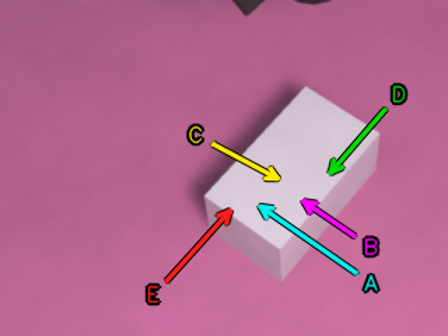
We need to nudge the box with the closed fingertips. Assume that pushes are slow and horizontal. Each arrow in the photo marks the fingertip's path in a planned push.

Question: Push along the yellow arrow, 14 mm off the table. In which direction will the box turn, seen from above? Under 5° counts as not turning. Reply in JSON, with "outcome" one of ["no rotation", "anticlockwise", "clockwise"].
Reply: {"outcome": "no rotation"}
